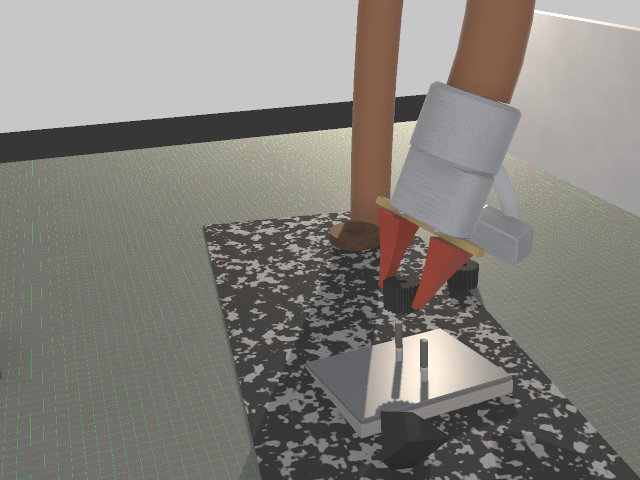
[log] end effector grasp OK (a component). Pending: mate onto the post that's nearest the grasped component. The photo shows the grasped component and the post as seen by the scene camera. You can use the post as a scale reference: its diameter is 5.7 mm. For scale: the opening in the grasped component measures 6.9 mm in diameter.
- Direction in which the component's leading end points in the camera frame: [0.05, 0.95, 0.31]
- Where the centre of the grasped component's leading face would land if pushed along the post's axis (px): (402, 320)
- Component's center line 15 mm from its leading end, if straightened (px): (402, 288)
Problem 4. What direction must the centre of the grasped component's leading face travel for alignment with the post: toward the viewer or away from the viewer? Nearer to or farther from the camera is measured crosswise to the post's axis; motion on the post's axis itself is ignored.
Toward
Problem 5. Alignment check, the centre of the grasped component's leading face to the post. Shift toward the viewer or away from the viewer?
Toward
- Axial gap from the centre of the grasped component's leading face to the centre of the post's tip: 11.4 mm
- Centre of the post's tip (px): (398, 322)
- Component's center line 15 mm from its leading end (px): (402, 288)
